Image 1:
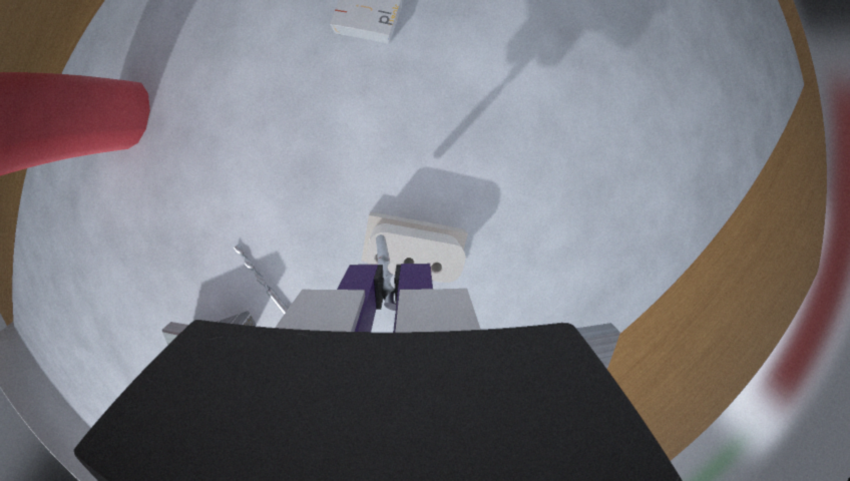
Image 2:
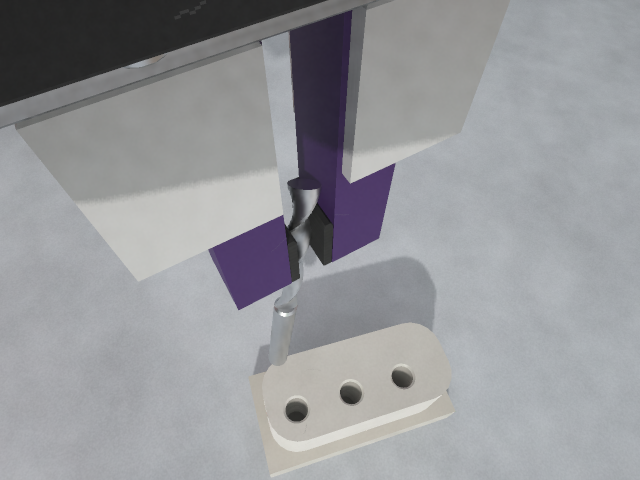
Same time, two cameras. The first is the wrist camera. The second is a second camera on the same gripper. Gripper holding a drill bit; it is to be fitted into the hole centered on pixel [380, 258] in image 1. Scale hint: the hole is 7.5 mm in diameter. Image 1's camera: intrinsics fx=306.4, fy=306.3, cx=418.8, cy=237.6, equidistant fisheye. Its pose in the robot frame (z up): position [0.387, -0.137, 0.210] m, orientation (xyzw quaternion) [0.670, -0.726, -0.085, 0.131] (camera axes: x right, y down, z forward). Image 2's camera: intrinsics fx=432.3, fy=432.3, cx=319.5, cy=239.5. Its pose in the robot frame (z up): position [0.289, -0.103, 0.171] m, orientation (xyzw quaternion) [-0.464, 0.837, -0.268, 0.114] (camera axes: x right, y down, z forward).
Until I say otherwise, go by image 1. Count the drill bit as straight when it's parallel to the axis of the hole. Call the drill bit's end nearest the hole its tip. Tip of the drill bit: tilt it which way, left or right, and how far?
5° to the right

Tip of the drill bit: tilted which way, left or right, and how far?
5° to the left

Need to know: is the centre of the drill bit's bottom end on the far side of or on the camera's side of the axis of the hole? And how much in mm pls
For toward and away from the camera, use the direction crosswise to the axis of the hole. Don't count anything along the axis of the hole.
camera's side, 15.8 mm

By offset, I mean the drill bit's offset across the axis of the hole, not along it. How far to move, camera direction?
15.8 mm away from the camera.

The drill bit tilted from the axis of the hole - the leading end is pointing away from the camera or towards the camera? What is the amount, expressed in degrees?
away, 1°

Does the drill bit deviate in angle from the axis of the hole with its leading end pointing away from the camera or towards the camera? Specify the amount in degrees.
away, 1°
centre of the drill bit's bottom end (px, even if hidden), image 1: x=380, y=239
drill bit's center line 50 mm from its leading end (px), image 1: x=385, y=271
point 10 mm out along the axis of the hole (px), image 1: x=380, y=264
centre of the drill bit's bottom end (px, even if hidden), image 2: x=277, y=357
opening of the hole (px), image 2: x=296, y=409
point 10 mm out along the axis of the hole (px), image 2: x=297, y=401
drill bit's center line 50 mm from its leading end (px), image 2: x=289, y=279
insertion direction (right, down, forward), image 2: [-0.06, 0.55, 0.83]
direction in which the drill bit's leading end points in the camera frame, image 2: [-0.13, 0.59, 0.80]
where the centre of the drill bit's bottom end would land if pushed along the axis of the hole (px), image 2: x=278, y=365
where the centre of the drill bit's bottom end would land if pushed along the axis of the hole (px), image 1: x=381, y=235

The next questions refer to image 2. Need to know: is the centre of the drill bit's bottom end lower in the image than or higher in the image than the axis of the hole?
higher
